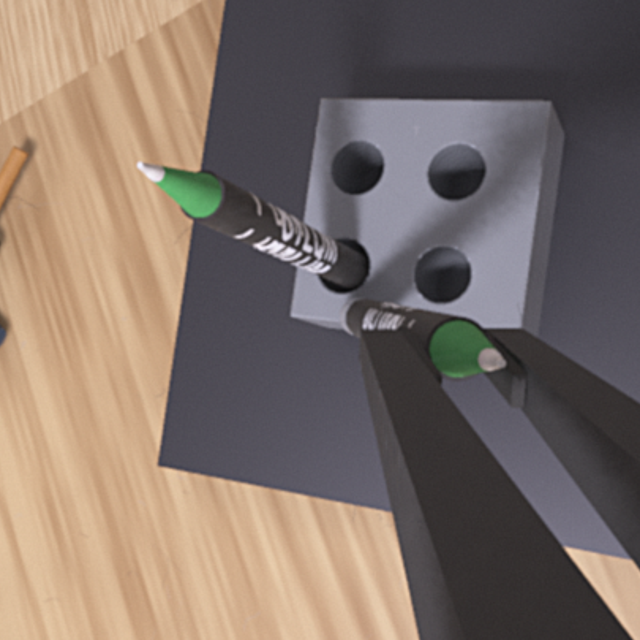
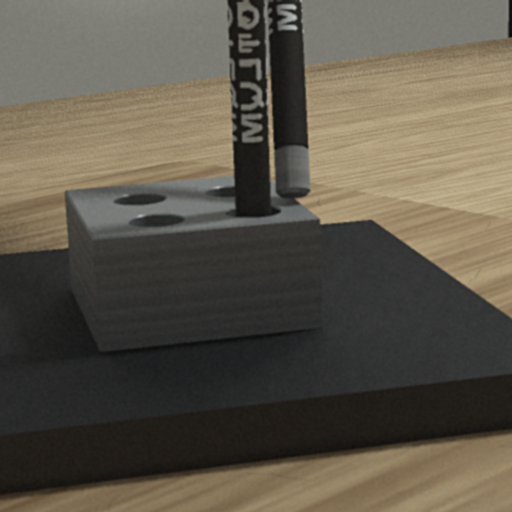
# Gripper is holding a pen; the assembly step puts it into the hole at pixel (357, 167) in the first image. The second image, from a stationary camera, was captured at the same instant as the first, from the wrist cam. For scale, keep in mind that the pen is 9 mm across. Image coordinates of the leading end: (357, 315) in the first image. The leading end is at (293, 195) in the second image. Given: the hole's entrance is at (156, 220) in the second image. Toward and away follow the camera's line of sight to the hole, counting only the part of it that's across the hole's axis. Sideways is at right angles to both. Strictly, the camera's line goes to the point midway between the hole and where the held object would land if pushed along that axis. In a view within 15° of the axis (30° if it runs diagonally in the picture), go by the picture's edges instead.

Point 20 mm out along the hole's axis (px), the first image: (330, 145)
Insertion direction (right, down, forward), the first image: [0.42, 0.09, 0.90]
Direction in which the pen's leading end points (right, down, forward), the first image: [0.00, -0.06, 1.00]
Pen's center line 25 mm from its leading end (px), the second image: (288, 101)
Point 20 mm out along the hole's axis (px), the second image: (151, 139)
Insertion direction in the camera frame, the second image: [0.04, 0.96, 0.29]
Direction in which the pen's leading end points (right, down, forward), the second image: [0.04, 0.98, -0.17]
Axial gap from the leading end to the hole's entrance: 1.7 mm
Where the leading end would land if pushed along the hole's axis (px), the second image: (293, 202)
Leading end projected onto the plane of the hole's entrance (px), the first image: (359, 316)

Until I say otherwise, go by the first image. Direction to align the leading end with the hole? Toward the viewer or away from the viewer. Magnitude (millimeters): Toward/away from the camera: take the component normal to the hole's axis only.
20.7 mm away

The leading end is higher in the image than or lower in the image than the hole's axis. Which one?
Lower

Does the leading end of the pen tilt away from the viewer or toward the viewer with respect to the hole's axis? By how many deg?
26.3 deg away

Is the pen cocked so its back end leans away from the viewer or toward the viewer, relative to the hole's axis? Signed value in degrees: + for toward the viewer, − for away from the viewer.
26.3

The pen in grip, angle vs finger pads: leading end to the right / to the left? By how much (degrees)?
0.0 deg

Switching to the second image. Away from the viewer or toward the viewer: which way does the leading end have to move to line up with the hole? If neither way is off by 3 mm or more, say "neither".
Toward
